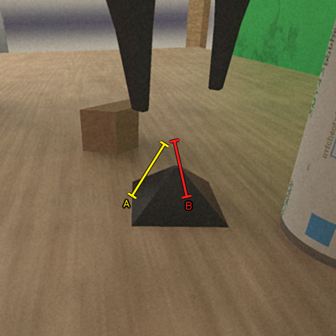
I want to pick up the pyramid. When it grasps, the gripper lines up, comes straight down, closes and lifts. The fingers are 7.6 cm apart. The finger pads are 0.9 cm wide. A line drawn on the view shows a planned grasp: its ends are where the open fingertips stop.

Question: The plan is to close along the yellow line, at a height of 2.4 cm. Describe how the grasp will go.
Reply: The fingers miss it, and close on air.
